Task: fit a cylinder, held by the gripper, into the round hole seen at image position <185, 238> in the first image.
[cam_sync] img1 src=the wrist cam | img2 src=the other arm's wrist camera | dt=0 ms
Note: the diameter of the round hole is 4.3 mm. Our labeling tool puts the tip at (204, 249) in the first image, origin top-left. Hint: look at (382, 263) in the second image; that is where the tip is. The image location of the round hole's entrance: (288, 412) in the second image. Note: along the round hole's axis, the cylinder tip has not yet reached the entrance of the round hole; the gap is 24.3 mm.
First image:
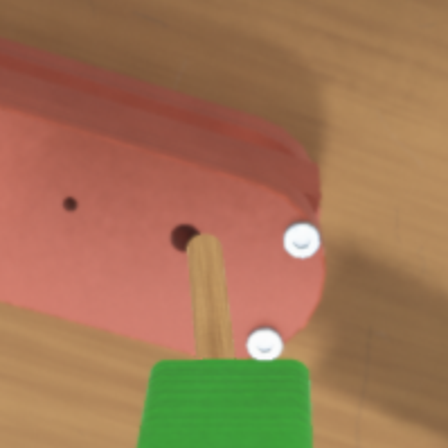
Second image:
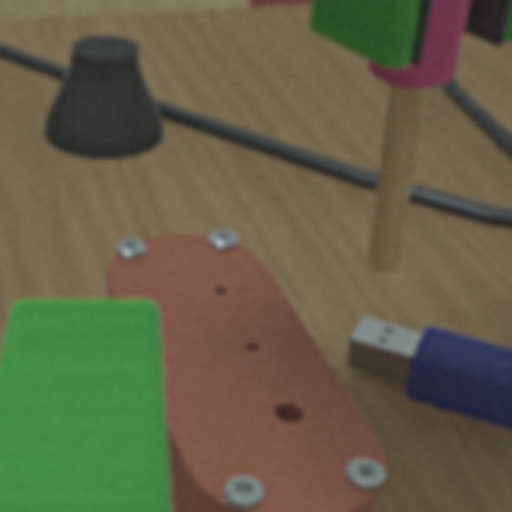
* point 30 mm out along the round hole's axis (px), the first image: (168, 341)
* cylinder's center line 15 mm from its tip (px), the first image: (212, 323)
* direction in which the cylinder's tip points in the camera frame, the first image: [-0.10, -0.54, 0.84]
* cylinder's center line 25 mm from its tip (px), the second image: (406, 100)
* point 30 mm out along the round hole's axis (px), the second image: (313, 228)
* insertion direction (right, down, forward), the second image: [-0.03, 0.84, 0.54]
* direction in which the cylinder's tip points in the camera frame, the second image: [0.04, 0.74, 0.67]
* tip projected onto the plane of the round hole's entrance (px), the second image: (356, 408)
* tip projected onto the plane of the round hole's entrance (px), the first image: (214, 175)
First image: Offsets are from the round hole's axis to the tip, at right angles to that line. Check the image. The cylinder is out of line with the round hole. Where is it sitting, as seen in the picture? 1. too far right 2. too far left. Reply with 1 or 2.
1
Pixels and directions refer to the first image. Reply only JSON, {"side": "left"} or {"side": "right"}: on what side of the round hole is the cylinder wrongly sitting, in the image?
{"side": "right"}
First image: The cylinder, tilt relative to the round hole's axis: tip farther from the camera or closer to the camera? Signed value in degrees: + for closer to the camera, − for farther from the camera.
7
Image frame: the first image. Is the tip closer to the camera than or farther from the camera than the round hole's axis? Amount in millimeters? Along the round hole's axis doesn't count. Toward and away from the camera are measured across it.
closer, 10 mm
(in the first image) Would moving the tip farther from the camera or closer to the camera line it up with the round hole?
farther
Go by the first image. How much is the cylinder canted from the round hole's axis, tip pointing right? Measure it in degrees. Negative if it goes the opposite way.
-7
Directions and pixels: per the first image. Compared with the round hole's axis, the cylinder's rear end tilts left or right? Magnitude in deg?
right, 7°
